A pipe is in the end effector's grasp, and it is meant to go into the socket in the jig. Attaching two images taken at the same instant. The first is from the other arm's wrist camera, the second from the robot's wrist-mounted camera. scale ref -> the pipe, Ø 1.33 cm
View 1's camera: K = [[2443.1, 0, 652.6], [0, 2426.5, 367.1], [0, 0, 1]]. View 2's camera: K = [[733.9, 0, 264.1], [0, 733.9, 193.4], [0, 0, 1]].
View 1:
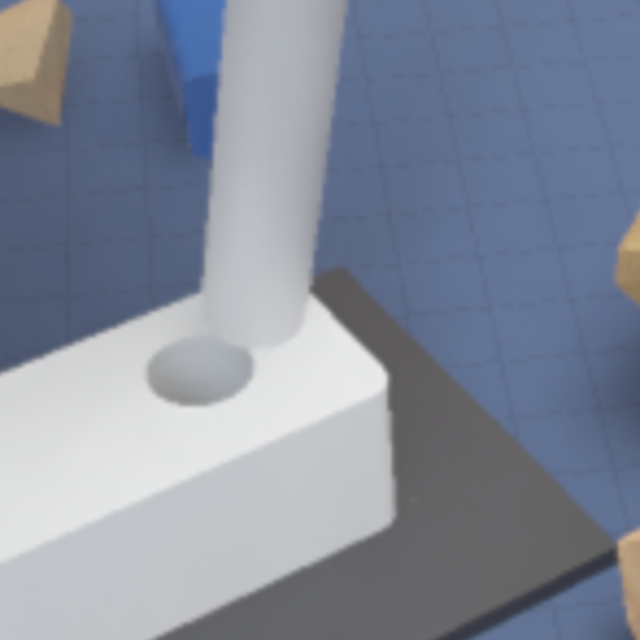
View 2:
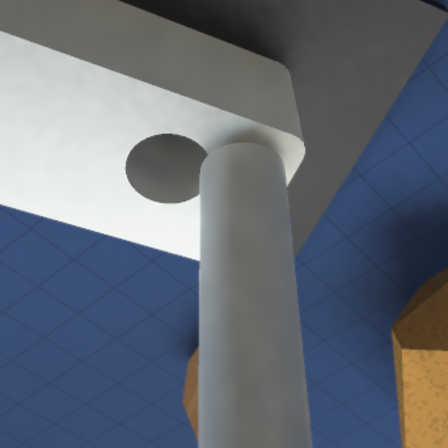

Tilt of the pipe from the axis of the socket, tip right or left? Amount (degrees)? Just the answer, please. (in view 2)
1° right
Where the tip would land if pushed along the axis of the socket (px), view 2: (242, 167)
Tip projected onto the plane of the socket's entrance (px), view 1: (254, 318)
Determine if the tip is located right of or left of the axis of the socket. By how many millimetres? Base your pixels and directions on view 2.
11.5 mm right
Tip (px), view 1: (253, 310)
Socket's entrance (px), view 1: (200, 370)
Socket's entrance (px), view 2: (169, 169)
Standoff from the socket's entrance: 1.5 mm
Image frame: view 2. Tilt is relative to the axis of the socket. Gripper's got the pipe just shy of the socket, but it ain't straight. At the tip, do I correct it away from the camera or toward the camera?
Away
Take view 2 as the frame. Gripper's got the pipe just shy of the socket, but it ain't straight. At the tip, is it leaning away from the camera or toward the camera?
Toward
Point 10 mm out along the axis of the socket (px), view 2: (166, 209)
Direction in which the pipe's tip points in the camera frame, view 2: [-0.05, -0.75, 0.66]
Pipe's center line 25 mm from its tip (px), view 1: (268, 171)
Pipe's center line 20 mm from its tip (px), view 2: (247, 278)
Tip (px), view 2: (242, 172)
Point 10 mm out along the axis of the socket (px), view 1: (192, 310)
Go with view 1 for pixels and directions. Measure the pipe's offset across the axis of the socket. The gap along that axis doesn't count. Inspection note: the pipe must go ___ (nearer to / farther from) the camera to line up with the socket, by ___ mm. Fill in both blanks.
Nearer to, 8.7 mm
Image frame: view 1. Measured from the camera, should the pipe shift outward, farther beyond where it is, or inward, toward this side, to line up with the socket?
Inward
